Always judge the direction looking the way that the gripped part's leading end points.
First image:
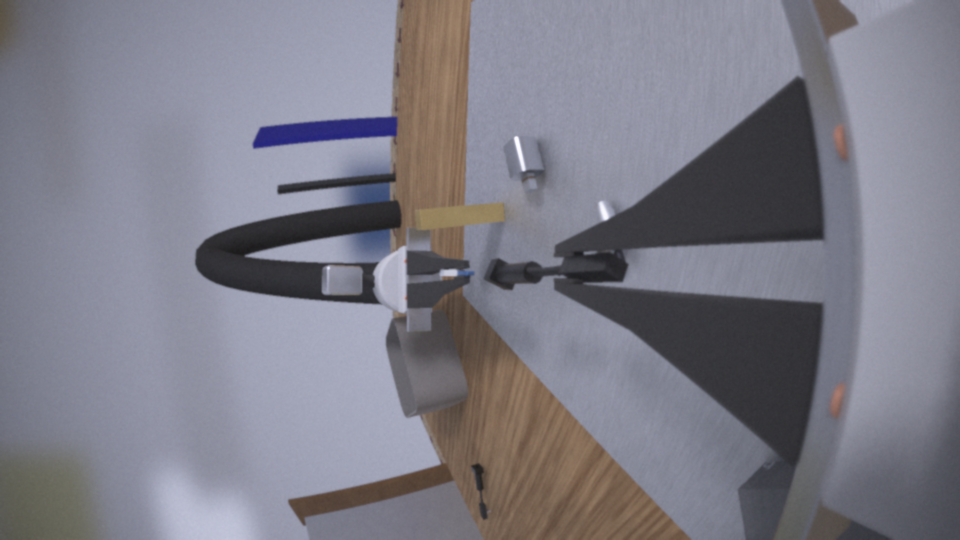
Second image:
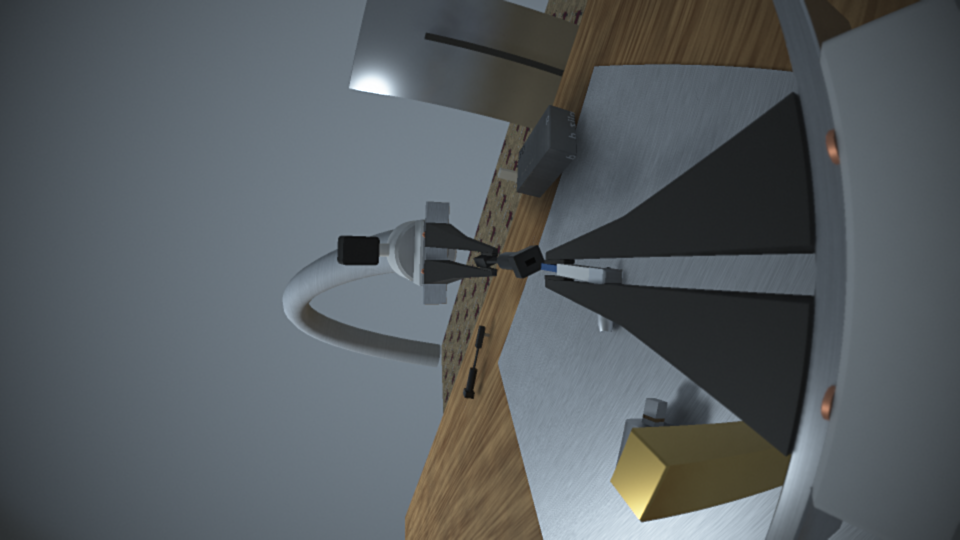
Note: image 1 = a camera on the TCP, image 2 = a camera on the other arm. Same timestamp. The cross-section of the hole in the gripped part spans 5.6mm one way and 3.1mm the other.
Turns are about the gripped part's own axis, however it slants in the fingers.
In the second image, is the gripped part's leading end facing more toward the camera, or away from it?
Toward
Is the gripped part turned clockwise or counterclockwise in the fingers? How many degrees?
25° clockwise
